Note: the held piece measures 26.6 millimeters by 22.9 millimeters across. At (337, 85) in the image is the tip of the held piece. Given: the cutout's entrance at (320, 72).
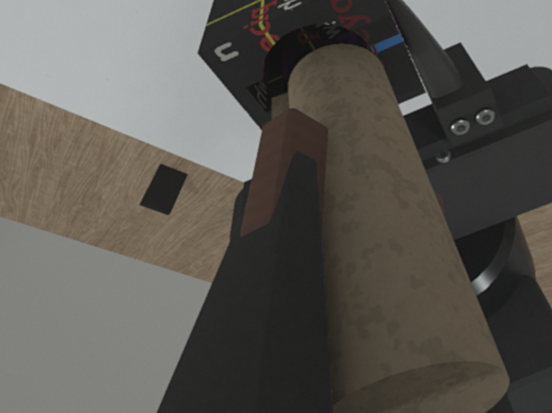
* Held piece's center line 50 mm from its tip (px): (389, 309)
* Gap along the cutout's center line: 1.8 mm
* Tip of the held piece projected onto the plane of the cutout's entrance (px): (337, 80)
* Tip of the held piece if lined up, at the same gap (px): (320, 77)
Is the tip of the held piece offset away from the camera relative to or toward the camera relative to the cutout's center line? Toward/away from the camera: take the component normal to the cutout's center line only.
Away
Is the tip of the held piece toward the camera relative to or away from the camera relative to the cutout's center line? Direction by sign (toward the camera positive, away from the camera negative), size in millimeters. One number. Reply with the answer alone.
-3.2
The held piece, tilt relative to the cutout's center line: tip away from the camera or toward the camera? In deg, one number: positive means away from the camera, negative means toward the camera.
1
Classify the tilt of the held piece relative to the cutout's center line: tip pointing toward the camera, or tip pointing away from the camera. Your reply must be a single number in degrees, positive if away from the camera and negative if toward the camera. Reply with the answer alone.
1
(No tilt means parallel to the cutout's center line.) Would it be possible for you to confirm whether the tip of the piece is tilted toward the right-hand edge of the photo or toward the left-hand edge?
It is tilted toward the left-hand edge.
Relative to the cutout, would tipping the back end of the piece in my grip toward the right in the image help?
No
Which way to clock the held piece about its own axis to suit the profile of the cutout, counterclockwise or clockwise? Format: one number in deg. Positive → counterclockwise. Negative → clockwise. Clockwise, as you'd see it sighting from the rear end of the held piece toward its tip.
7
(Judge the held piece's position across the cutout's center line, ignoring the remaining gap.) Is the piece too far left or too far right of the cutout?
right
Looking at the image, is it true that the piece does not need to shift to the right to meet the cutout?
Yes
